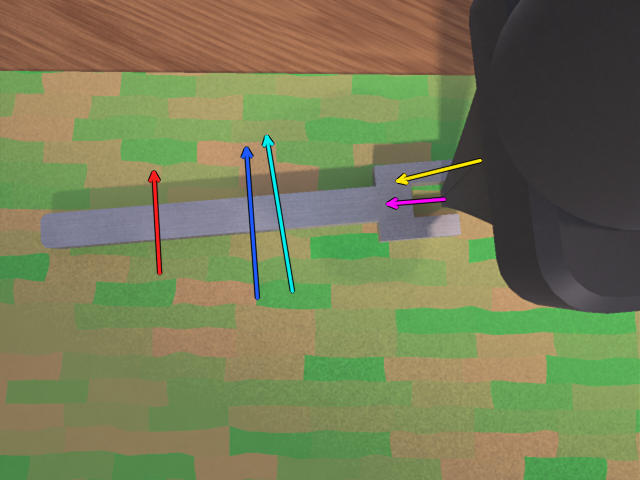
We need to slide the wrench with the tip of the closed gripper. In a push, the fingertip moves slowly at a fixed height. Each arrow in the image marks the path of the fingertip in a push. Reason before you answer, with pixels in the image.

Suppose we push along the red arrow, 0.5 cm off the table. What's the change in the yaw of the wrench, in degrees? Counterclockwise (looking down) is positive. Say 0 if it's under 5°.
Center of mass: (270, 213)
Path: (159, 273) to (153, 172)
Looking along the push, its line passes 6.8 cm left of the center of mass.
Pushing on the left turns it clockwise.
Answer: -20
